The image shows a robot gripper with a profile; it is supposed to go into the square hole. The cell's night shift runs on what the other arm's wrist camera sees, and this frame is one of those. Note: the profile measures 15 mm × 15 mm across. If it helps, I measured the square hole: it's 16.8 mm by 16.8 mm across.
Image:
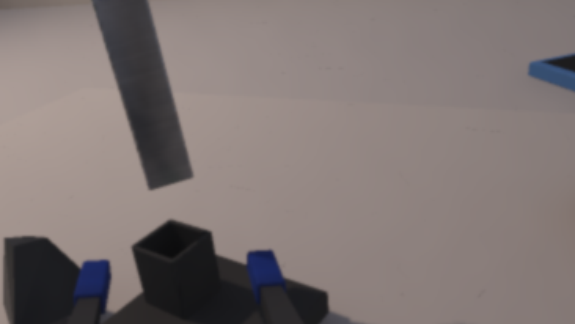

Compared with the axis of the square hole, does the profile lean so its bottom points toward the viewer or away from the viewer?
Toward
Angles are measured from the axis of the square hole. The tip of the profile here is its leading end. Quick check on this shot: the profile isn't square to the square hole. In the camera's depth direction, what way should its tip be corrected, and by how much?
Away from the camera, 3°
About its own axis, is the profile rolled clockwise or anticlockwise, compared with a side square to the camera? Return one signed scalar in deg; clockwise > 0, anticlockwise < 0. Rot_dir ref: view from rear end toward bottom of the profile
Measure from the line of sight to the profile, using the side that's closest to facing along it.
-3
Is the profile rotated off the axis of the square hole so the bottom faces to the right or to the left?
Right
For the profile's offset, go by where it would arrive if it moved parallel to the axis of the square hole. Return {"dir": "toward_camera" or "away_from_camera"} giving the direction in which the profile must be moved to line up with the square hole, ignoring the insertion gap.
{"dir": "toward_camera"}
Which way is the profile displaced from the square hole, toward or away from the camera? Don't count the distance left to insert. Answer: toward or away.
away
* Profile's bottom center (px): (168, 176)
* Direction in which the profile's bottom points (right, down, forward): [0.23, 0.89, 0.40]
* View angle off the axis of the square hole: 59°
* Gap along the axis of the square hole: 21.4 mm
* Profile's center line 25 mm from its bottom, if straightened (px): (153, 103)
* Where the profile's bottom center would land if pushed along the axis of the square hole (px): (180, 231)
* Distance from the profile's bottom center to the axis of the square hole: 4.8 mm
